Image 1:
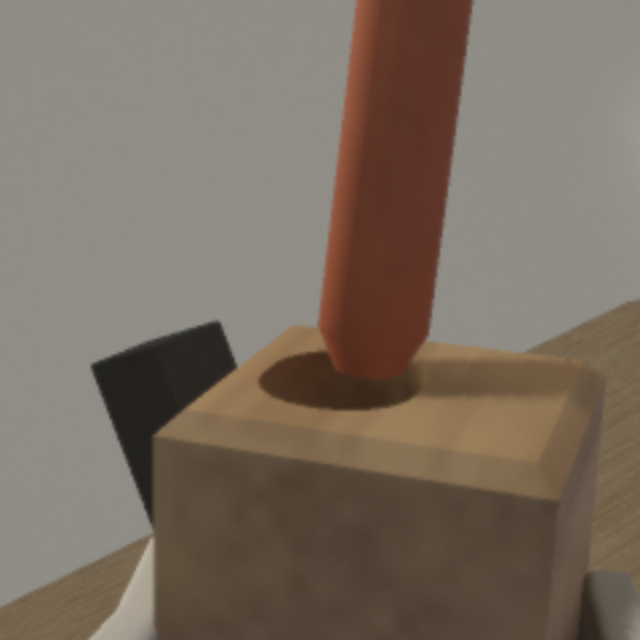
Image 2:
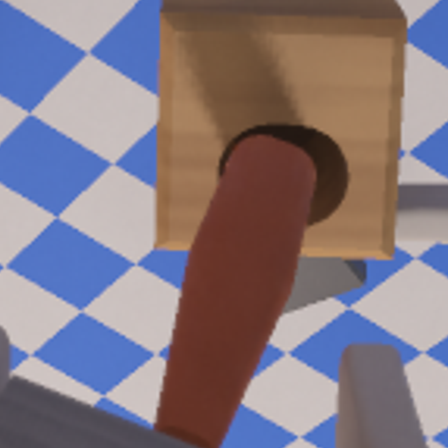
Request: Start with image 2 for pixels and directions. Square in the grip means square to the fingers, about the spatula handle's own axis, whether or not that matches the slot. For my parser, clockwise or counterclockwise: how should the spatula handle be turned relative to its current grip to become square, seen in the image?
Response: counterclockwise
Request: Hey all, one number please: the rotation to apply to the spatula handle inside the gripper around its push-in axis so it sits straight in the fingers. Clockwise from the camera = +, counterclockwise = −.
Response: -16°
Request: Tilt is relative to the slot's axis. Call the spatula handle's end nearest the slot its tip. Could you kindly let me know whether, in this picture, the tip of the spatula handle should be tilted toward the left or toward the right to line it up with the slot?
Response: The tip should be tilted toward the left.
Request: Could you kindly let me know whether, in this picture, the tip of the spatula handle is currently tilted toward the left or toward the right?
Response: The tip is tilted toward the right.
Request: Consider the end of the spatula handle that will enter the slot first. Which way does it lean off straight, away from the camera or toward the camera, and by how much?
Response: Away from the camera, 4°
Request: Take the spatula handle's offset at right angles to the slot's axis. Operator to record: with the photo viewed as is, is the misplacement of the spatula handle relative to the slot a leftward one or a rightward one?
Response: Leftward
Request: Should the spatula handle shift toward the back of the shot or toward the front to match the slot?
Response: Toward the back
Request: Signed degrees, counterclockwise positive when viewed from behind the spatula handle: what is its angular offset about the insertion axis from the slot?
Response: -16
